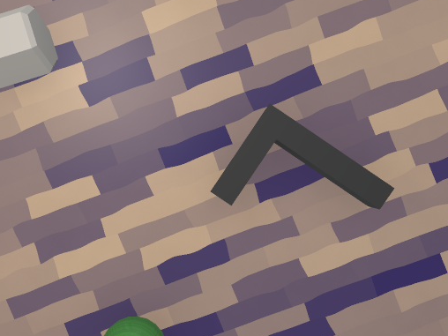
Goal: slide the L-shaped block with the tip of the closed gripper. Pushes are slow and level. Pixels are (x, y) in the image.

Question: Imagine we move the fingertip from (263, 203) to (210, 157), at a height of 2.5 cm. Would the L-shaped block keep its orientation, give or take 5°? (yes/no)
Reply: no
